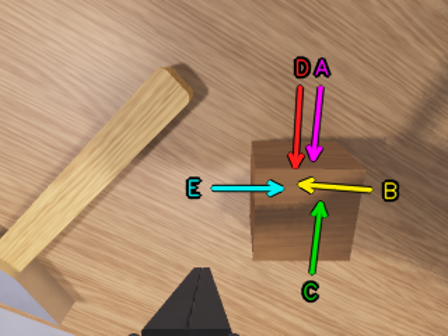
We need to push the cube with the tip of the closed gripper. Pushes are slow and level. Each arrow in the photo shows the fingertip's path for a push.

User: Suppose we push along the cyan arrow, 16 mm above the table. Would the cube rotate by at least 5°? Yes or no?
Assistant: No
